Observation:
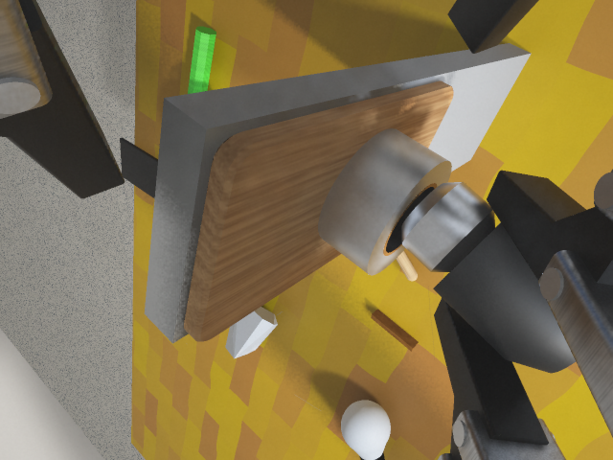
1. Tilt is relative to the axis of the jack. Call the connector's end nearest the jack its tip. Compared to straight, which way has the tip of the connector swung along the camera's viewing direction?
Toward the camera
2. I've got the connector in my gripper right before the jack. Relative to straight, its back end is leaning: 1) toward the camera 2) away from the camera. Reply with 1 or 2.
2
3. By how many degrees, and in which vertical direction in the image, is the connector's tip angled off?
9° up
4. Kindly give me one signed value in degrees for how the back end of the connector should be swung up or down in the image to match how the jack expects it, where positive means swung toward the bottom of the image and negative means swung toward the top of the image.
-9°
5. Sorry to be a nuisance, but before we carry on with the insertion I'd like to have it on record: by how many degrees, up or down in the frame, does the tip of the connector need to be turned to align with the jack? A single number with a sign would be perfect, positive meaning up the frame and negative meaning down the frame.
-9°
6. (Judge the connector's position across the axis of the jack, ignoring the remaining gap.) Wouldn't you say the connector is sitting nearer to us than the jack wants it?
Yes
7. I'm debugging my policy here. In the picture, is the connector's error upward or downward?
Upward
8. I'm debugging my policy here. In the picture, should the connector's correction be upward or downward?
Downward
